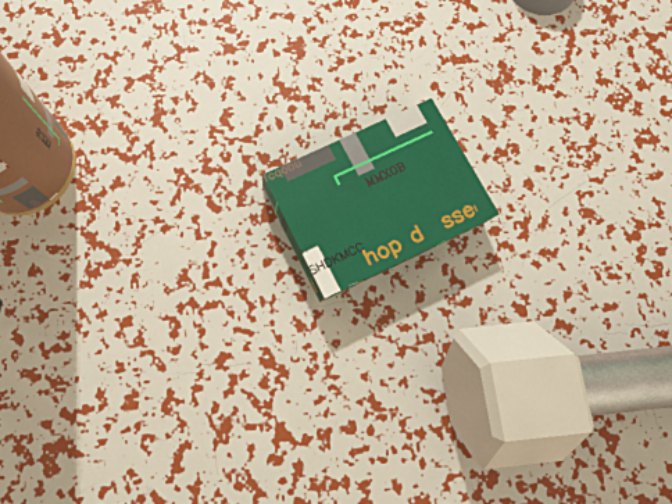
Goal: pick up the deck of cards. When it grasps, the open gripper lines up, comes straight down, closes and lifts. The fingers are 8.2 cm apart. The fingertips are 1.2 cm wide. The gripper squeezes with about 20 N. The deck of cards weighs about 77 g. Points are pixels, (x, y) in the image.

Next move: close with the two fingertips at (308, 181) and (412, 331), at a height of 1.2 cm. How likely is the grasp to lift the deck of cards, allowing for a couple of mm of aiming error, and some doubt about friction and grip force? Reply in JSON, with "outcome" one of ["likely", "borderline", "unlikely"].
{"outcome": "unlikely"}
